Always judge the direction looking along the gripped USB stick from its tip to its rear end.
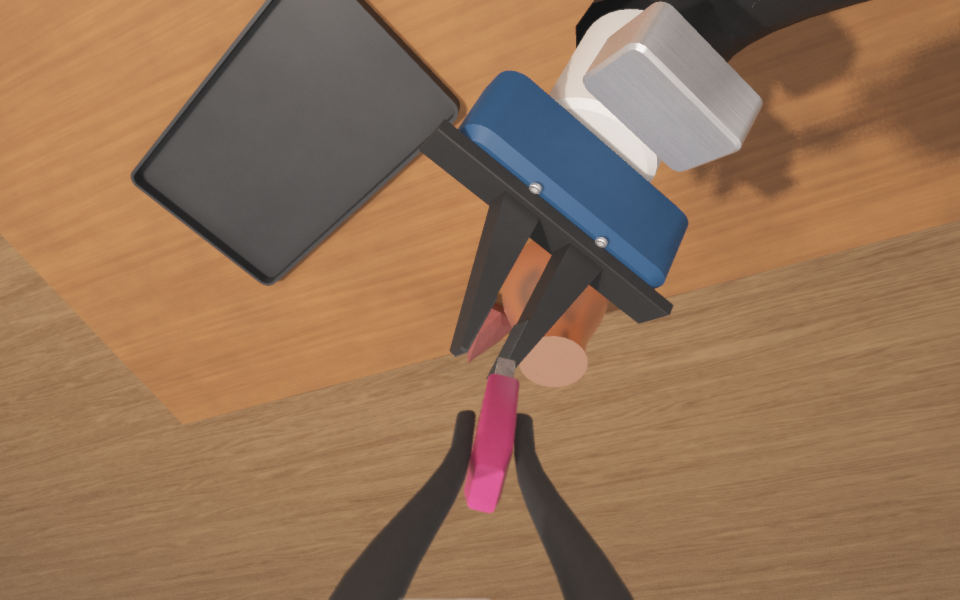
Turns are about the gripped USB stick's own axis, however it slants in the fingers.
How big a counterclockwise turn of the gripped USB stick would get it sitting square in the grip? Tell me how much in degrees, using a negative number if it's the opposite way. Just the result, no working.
-10
